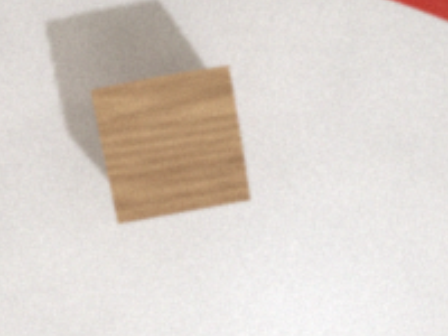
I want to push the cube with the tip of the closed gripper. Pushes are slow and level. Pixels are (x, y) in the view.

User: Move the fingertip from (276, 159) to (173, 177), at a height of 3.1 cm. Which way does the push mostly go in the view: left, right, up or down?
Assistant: left

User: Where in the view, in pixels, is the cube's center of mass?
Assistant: (169, 140)

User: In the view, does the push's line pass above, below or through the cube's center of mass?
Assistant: Below it

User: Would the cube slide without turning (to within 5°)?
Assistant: No
